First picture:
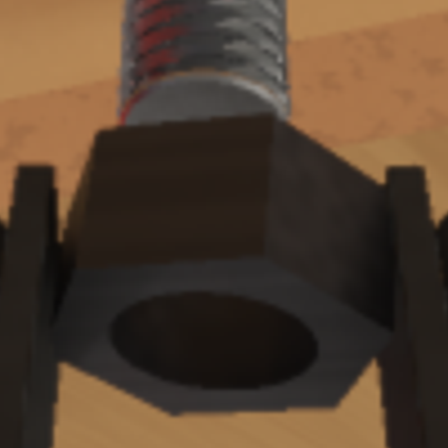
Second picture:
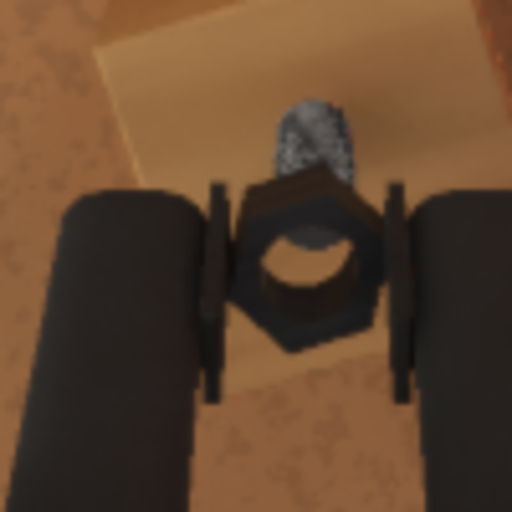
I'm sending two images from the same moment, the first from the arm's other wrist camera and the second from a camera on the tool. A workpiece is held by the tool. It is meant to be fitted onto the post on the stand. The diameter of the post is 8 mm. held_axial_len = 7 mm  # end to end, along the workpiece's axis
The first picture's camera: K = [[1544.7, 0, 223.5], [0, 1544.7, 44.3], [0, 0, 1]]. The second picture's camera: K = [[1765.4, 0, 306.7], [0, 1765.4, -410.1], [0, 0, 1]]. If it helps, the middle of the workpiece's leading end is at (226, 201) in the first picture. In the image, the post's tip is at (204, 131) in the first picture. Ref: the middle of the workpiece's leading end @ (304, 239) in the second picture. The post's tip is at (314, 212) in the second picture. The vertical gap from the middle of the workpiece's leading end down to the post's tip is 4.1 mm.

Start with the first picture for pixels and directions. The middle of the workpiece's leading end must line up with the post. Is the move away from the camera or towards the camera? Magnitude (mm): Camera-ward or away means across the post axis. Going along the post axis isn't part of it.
0.4 mm away
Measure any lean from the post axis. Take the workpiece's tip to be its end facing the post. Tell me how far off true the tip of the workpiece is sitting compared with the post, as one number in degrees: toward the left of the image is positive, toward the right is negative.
-5°
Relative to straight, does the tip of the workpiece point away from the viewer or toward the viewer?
toward
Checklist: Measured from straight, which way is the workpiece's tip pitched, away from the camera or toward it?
The tip is pitched 2° toward the camera.
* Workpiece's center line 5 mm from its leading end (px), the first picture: (217, 304)
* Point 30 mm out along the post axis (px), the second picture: (316, 400)
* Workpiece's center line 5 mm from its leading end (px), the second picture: (308, 264)
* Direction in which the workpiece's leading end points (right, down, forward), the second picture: [-0.08, -0.08, 0.99]
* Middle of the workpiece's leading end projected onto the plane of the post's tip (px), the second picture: (304, 217)
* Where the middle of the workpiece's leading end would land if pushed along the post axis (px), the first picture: (226, 125)
